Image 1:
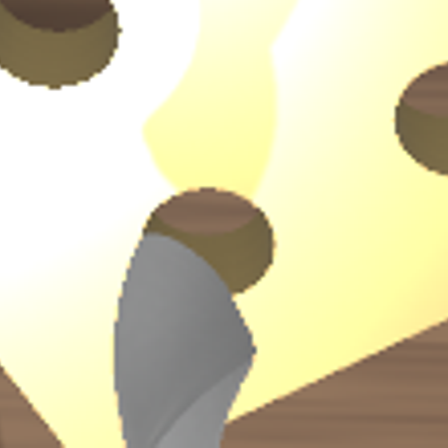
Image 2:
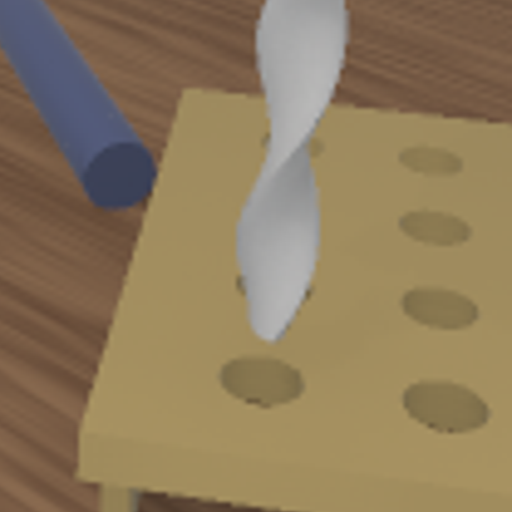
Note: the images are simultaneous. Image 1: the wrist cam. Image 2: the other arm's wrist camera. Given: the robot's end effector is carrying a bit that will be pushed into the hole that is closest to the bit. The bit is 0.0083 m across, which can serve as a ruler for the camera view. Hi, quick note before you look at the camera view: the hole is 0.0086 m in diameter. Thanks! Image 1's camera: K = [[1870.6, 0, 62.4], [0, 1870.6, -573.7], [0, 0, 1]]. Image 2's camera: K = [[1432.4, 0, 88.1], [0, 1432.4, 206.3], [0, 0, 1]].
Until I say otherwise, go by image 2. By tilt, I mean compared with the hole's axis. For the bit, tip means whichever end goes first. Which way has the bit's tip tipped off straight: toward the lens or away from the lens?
Toward the lens, by 4°.

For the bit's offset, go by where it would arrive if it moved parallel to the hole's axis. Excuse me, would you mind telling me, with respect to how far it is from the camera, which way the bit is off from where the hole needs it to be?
Too far from the camera

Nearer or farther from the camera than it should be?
farther

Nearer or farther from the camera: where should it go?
nearer
